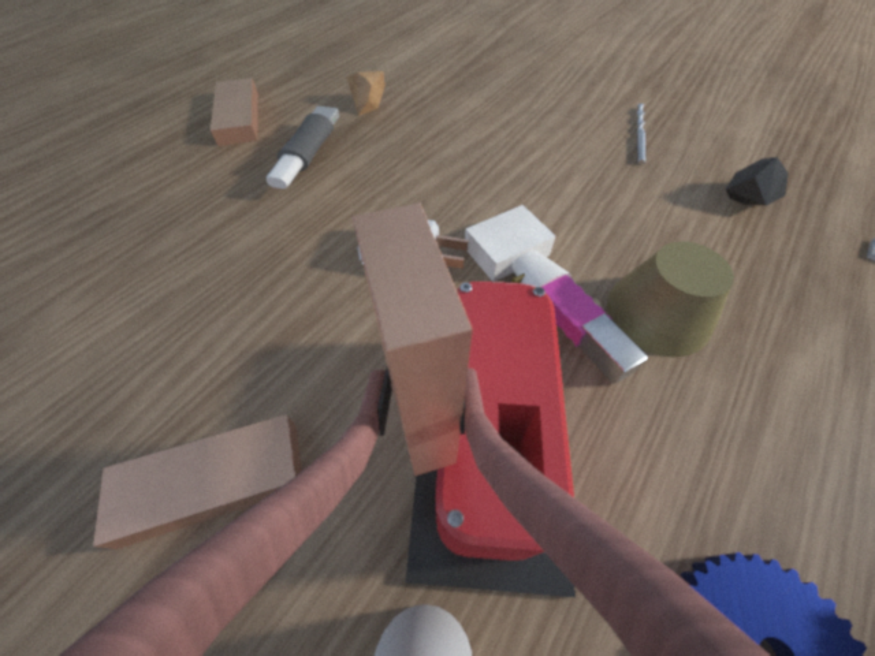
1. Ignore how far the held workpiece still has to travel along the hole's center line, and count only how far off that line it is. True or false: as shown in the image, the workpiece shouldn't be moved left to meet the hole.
True

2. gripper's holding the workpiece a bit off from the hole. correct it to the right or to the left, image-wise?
to the right

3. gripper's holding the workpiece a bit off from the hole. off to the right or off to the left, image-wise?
to the left

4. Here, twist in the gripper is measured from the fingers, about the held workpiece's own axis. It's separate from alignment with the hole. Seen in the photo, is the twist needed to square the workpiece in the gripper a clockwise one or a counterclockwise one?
It's a clockwise twist.

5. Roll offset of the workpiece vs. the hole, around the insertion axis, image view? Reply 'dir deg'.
ccw 21

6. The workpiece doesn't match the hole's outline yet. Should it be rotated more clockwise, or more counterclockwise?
It should be rotated more clockwise.

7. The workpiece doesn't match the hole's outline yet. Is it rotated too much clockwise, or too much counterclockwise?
It's rotated too much counterclockwise.
